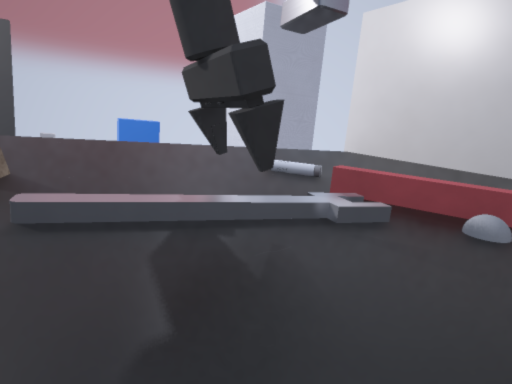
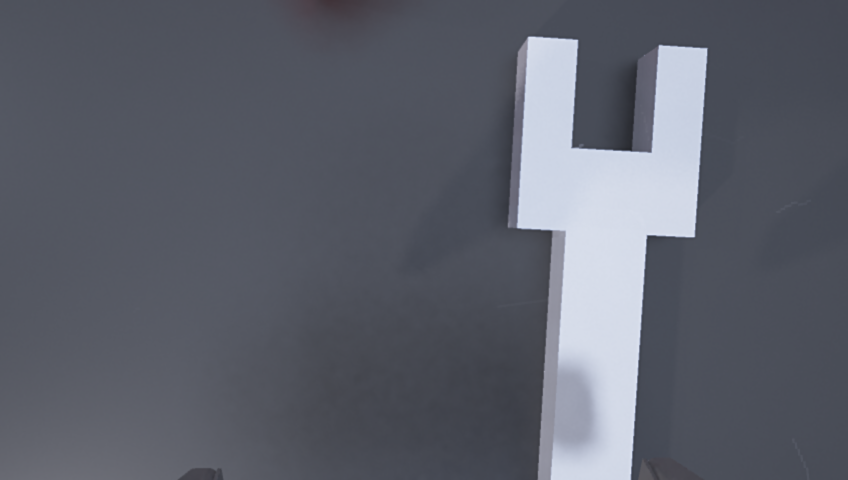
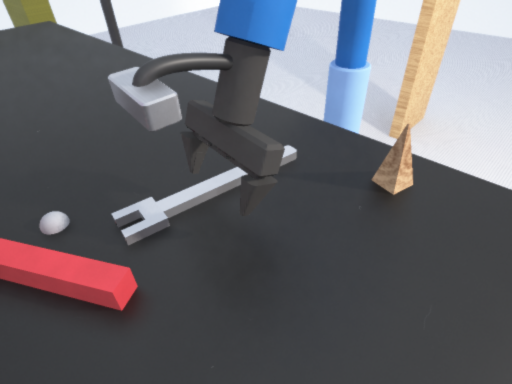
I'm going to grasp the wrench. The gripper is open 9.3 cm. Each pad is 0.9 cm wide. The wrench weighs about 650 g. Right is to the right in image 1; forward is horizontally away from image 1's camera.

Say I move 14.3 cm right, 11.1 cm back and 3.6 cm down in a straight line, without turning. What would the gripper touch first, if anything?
The wrench
